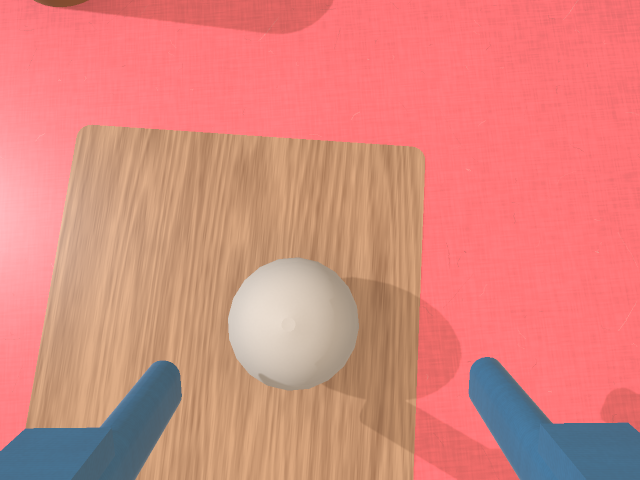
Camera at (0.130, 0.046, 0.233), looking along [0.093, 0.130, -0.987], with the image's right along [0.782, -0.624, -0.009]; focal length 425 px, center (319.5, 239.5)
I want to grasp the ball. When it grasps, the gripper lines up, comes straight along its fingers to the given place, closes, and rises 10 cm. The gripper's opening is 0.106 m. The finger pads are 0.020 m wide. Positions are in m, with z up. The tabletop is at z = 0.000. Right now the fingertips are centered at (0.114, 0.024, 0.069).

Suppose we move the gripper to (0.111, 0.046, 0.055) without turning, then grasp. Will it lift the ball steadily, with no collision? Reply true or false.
false

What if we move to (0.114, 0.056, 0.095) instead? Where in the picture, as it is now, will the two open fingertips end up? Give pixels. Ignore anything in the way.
(98, 316) and (428, 313)

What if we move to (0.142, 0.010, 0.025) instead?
(277, 353) and (501, 351)
